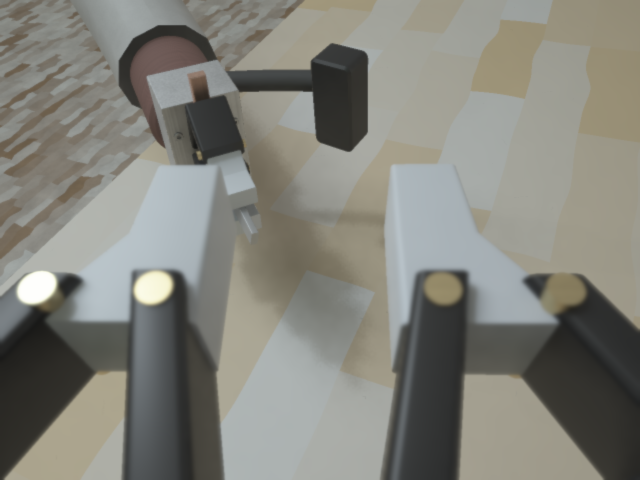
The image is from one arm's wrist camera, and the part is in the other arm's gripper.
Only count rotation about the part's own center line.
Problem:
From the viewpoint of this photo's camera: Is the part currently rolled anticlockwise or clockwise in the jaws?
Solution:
clockwise
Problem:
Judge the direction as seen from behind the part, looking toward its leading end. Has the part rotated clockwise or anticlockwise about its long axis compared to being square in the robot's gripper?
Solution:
anticlockwise
